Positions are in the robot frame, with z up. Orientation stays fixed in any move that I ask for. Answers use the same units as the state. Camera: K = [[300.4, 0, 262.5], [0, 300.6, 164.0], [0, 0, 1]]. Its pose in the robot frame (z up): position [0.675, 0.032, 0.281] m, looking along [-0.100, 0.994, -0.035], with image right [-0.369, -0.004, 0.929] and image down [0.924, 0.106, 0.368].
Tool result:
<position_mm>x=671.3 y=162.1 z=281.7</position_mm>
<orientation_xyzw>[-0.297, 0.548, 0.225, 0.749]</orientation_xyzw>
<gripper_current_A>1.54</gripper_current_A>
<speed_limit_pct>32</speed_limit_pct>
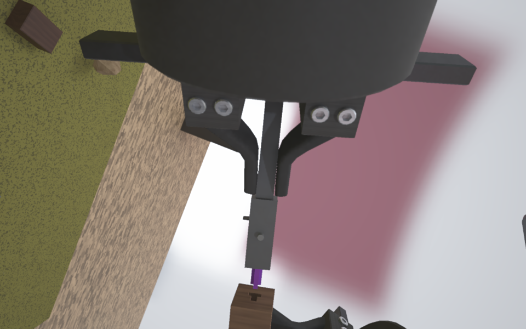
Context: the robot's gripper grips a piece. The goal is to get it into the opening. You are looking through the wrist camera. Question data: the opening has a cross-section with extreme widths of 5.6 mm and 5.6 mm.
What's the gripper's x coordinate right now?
671.3
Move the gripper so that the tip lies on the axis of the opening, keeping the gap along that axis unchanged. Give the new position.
x=671.9 y=160.0 z=281.7
